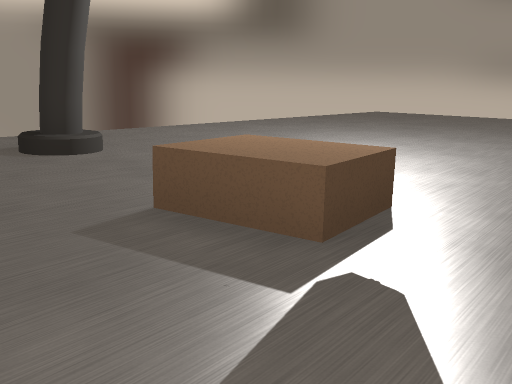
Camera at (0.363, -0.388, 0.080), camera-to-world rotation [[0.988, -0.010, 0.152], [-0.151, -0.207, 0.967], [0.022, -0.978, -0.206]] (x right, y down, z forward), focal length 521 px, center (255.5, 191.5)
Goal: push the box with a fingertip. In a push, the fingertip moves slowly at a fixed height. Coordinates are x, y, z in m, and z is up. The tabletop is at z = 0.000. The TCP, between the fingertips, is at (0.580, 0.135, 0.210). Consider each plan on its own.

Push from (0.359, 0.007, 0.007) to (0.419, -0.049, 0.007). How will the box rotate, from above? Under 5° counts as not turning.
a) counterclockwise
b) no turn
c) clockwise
b

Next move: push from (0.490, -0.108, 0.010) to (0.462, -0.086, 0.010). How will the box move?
It slides along with almost no turn.

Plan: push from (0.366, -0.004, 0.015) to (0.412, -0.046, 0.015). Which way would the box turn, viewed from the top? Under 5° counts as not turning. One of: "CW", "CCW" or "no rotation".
no rotation
